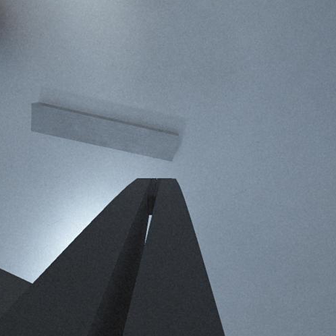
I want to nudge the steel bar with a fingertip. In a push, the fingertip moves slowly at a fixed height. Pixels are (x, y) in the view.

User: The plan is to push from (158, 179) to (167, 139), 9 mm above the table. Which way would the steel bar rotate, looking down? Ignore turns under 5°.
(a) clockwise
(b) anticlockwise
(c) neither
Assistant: b
